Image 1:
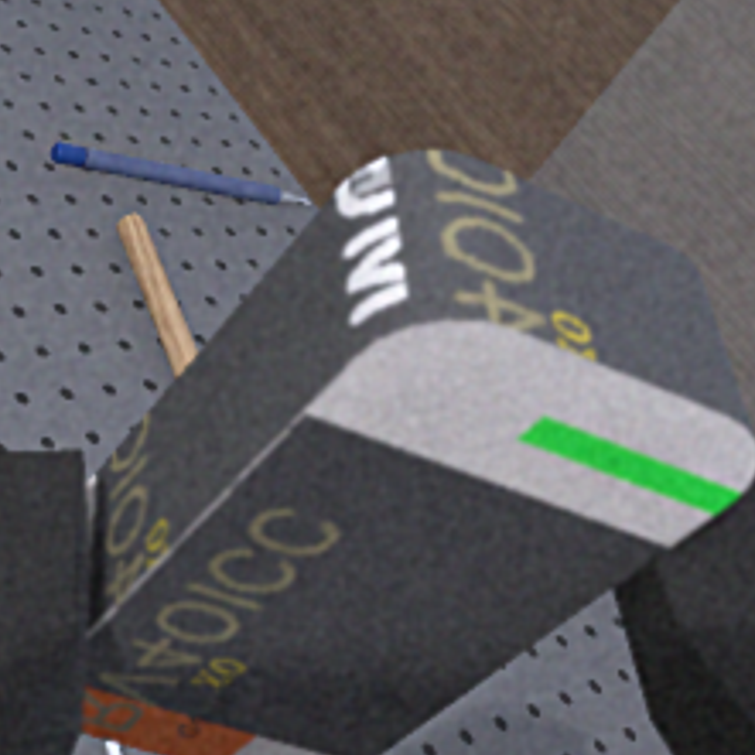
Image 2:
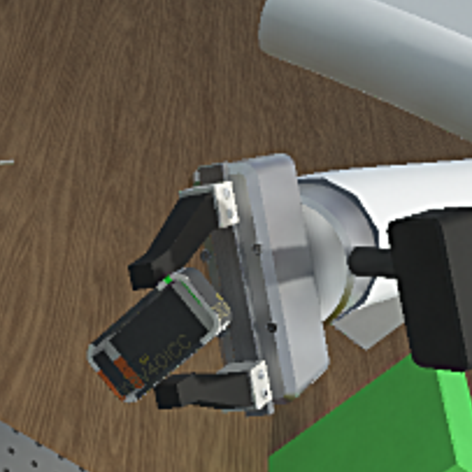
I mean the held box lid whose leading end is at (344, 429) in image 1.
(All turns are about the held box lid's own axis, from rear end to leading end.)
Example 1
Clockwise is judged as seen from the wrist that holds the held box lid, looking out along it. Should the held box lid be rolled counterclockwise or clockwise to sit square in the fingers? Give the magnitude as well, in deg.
30 deg counterclockwise
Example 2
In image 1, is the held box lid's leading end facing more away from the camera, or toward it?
Away
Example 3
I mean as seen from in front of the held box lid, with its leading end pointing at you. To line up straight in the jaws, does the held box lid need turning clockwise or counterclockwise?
Clockwise
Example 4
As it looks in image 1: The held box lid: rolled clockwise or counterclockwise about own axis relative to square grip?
Clockwise
